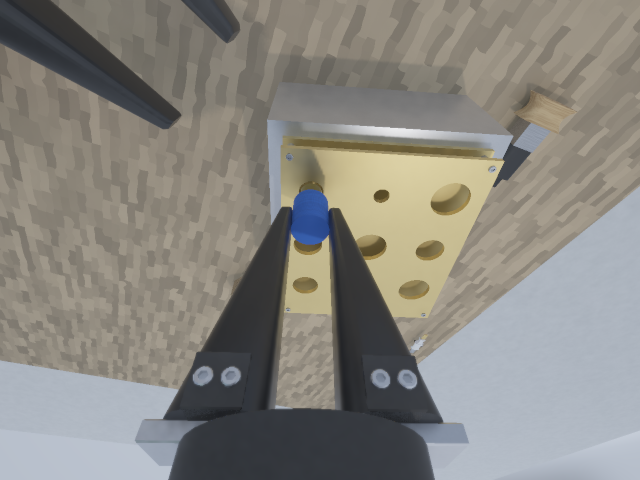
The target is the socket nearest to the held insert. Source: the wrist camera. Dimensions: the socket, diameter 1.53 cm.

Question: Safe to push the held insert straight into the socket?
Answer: Yes. It's lined up and straight, so push it straight in.
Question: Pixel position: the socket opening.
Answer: (311, 192)
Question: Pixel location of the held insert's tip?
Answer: (311, 192)
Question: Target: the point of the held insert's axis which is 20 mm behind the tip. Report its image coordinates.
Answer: (310, 210)
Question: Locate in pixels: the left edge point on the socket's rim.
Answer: (299, 191)
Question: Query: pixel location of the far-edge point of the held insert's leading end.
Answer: (310, 200)
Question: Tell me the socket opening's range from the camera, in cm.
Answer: 20.9 cm
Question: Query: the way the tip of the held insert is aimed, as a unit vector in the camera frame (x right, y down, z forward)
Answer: [0.00, -0.65, 0.76]
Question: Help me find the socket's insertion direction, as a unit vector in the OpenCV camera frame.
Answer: [0.00, -0.65, 0.76]
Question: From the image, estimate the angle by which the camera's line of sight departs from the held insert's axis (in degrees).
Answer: 32.8
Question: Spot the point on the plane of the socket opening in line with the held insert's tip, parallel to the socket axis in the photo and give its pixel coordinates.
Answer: (311, 192)
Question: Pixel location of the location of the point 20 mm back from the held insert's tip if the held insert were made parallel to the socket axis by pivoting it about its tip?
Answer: (310, 210)
